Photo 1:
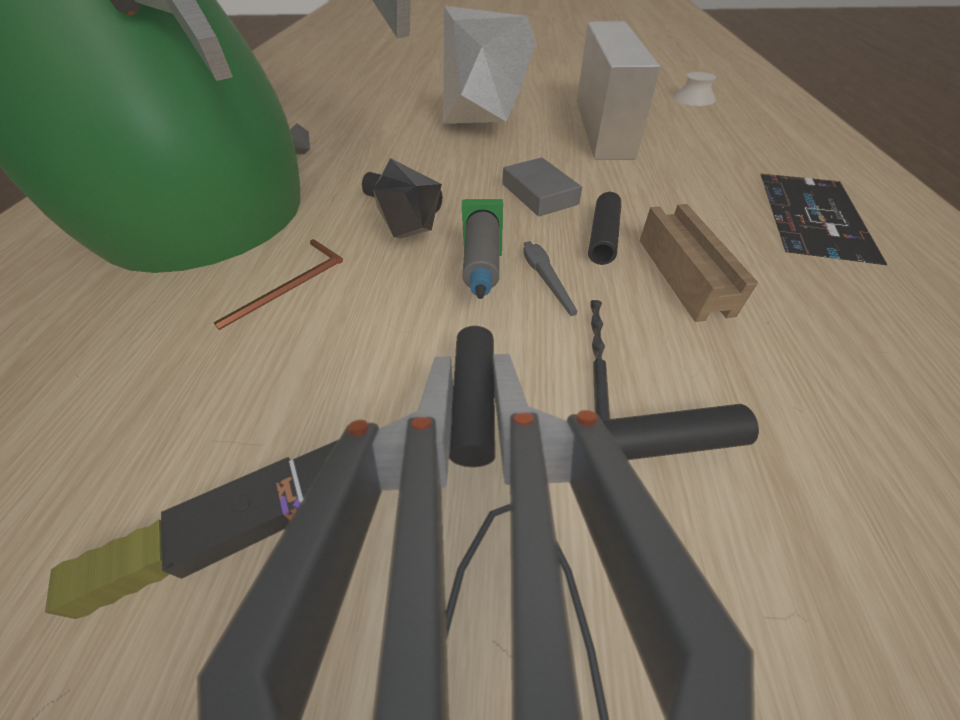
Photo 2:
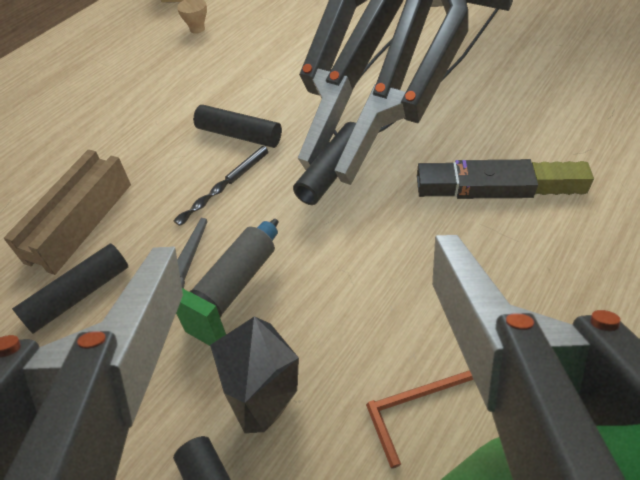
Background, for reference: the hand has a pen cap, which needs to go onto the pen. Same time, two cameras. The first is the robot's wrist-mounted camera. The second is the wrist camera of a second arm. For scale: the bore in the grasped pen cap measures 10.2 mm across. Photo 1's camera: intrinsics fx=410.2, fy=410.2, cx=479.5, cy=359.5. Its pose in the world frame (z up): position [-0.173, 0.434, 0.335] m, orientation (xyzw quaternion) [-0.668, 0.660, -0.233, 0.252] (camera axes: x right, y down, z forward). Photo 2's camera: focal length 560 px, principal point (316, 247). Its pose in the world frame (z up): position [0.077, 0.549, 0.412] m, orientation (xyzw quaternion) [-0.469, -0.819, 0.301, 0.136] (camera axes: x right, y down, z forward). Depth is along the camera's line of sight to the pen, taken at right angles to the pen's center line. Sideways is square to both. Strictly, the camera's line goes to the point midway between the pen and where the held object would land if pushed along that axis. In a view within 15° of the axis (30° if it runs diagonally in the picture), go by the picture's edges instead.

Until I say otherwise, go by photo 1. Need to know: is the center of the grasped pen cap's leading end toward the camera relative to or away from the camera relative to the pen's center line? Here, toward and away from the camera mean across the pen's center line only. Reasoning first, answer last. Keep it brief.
Photo 1: leading end at (475, 338), pen at (480, 296)
Photo 2: leading end at (305, 194), pen at (276, 220)
Let g be the gap along the axis, d the offset away from photo 1's camera, and s the offset to the right in photo 1
s ≈ -1.4 mm
In photo 1 it looks 15.4 mm out along the axis: 0.66 g + 0.75 d = 15.4
In photo 2 it looks 18.0 mm out along the axis: 0.87 g - 0.41 d - 0.28 s = 18.0
Solving: g = 21.1 mm, d = 1.9 mm
=> away
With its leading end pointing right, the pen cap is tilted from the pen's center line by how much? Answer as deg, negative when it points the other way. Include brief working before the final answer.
Leading end at (475, 338)
30 mm back along its center line: (473, 405)
If it were straight, that would be at (472, 405)
The difference has a component of 0.9 px right
At about 3.09 px/mm, that's 0.9 / 3.09 = 0.3 mm
Its rear end leans asin(0.3 / 30) = 1° that way, so its leading end points left
=> -1
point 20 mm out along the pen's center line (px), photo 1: (479, 332)
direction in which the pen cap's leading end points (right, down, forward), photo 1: [0.01, -0.76, 0.65]
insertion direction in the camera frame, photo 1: [0.02, -0.76, 0.64]
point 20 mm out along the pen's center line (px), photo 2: (300, 192)
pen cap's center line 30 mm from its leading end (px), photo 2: (337, 155)
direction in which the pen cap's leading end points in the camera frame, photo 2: [-0.52, 0.69, -0.50]
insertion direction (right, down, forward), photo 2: [-0.53, 0.69, -0.50]
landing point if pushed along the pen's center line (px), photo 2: (279, 224)
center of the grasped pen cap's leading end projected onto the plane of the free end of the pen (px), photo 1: (476, 300)
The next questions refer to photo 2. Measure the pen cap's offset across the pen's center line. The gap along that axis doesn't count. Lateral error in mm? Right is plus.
2.3 mm
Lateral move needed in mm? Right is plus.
-2.3 mm
